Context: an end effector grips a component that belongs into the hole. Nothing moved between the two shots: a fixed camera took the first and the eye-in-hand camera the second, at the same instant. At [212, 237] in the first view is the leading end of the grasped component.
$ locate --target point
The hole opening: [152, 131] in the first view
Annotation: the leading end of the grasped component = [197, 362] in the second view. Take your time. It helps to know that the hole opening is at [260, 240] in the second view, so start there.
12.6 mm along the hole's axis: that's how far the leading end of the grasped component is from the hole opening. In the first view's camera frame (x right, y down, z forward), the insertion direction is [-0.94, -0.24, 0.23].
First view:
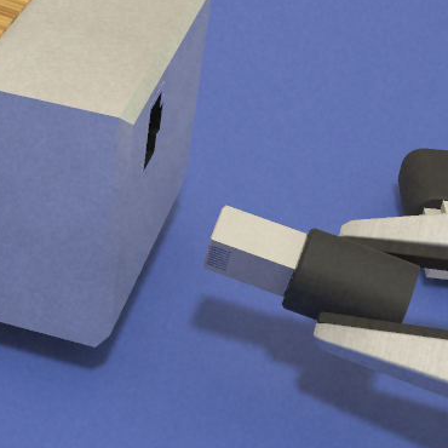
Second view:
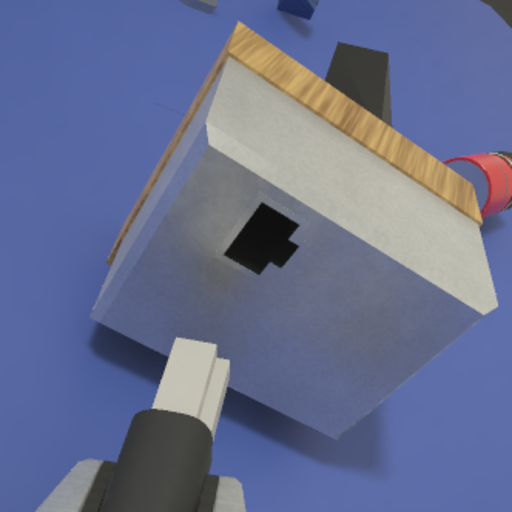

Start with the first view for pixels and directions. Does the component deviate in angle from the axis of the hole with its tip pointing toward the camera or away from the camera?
Toward
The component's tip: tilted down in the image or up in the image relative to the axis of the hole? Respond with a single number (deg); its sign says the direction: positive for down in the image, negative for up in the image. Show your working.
Tip at [212, 237]
30 mm back along its center line: [380, 298]
If it were straight, that would be at [387, 279]
The difference has a component of 19.5 px down in the image
At about 5.96 px/mm, that's 19.5 / 5.96 = 3.3 mm
Its tail end leans asin(3.3 / 30) = 6° that way, so its tip points up in the image
So: -6
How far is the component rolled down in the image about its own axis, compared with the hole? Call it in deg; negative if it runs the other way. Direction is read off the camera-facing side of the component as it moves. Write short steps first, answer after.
Across its tip, its midline runs from [204, 259] to [220, 216]
Matched to the hole, that would run from [206, 251] to [218, 224]
So it's rolled about 27° down in the image
So: 27
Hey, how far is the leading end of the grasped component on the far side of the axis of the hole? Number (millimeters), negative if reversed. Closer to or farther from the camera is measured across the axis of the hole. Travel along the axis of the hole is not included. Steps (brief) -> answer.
The first view: tip at [212, 237], hole at [152, 131]
The second view: tip at [197, 362], hole at [260, 240]
Let g be the gap along the axis, d the offset away from the first view's camera, and s the offset downward in the first view
s ≈ 15.0 mm
In the first view it looks 14.2 mm out along the axis: 0.98 g + 0.17 d - 0.01 s = 14.2
In the second view it looks 21.3 mm out along the axis: 0.56 g + 0.7 d + 0.44 s = 21.3
Solving: g = 12.8 mm, d = 10.8 mm
So: 10.8
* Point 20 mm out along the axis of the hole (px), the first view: [271, 158]
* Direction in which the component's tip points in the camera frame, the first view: [-0.93, -0.34, 0.16]
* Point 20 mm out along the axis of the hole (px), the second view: [246, 321]
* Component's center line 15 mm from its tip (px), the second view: [174, 438]
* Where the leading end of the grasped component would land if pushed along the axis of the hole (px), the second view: [208, 313]
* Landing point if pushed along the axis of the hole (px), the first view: [142, 220]
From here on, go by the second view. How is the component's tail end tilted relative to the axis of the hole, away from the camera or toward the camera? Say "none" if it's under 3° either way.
Away
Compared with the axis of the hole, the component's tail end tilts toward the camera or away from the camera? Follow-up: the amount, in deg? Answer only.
Away, 7°
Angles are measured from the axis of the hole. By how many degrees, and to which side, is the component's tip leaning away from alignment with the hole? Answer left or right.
3 degrees, right
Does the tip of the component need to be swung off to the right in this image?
No.
